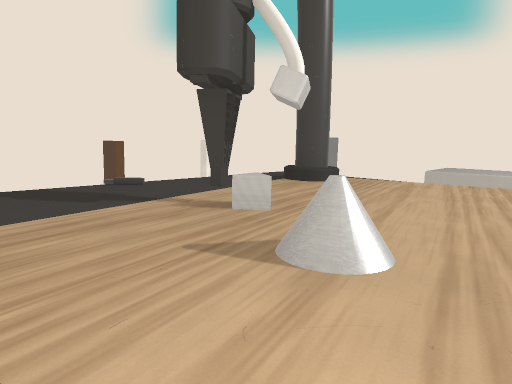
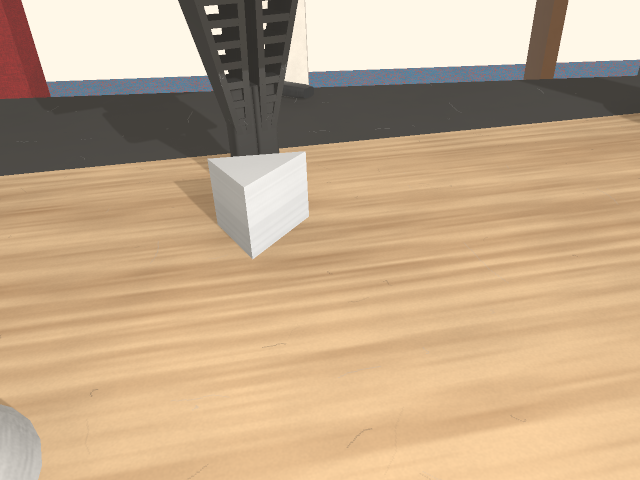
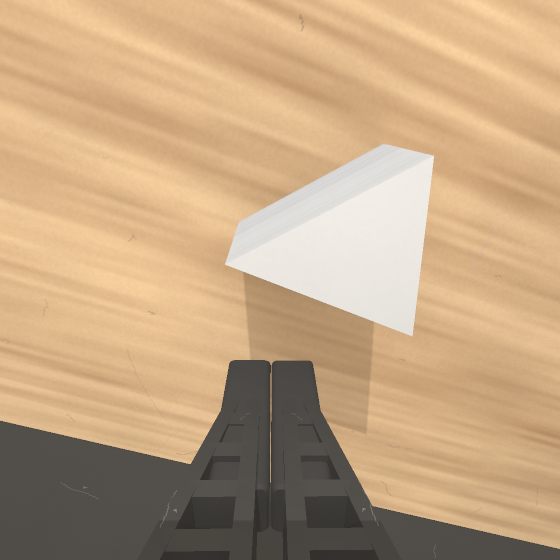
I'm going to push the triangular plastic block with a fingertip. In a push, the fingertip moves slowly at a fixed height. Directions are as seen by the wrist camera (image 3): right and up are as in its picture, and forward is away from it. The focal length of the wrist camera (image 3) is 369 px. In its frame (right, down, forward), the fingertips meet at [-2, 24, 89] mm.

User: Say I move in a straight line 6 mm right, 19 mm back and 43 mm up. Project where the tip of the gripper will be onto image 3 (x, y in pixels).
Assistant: [302, 180]

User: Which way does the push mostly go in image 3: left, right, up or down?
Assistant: up

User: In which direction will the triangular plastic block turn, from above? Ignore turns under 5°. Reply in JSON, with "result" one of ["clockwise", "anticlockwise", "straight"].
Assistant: {"result": "clockwise"}
